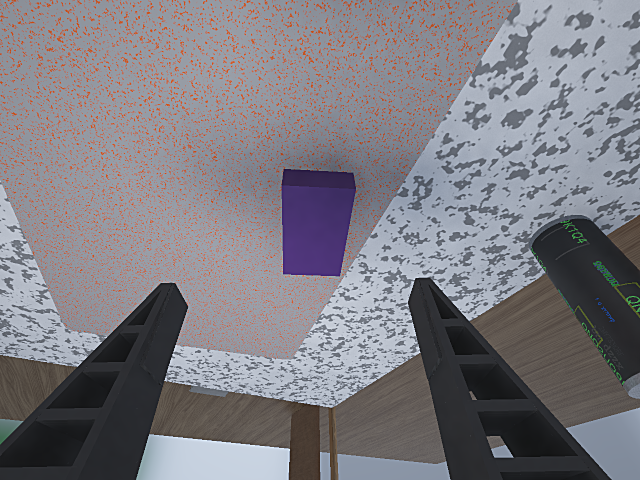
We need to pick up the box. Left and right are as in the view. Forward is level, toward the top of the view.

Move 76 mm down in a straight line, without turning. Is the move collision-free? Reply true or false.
true
